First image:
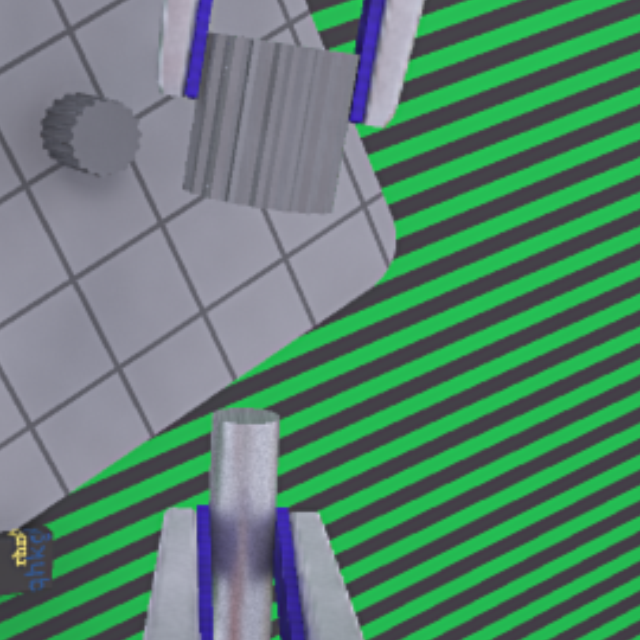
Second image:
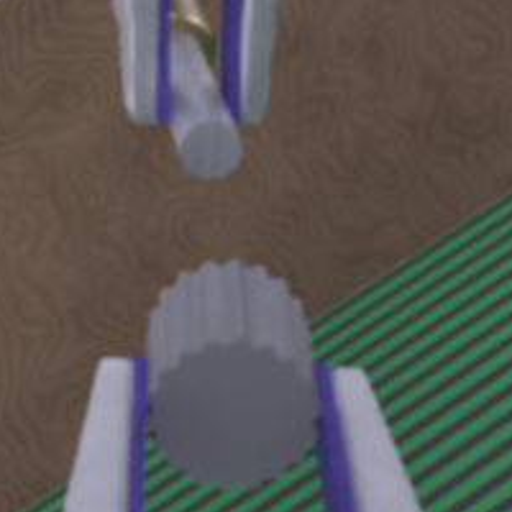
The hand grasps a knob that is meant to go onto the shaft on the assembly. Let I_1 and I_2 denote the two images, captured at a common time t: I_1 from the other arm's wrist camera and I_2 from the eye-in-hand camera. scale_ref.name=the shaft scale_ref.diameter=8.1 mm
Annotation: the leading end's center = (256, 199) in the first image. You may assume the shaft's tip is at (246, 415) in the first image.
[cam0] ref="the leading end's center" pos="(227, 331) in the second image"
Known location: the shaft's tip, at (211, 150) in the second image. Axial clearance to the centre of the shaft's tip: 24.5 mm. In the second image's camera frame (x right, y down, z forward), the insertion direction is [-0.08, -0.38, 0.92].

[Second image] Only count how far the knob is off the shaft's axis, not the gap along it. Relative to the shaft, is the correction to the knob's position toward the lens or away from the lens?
Toward the lens

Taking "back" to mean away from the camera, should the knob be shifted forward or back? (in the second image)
forward

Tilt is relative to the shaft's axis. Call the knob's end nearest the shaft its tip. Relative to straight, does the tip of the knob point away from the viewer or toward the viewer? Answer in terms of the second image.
away

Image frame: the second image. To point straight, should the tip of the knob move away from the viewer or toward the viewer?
toward
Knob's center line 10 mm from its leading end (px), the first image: (270, 120)
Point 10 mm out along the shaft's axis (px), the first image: (249, 334)
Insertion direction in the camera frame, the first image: [-0.02, 0.98, 0.20]
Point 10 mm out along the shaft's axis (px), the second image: (223, 180)
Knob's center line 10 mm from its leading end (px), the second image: (230, 373)
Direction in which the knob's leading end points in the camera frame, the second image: [0.05, -0.37, 0.93]
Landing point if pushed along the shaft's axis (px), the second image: (198, 243)
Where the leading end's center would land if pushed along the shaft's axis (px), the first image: (249, 390)
